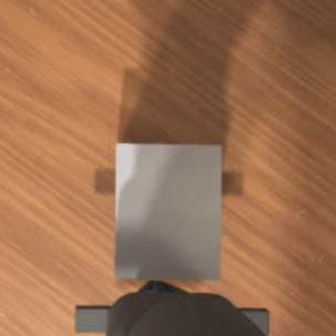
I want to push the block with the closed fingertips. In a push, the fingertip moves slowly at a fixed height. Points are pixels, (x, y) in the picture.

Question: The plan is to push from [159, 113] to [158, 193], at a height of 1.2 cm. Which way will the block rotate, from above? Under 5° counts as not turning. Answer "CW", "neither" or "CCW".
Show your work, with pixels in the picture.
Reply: In the picture, it goes mostly down.
The center of mass is at [161, 209]. Projected to the push's height, it's at [157, 207].
The push's line passes through the center of mass.
Pushing down, through the center of mass, slides it with almost no turn.
Answer: neither
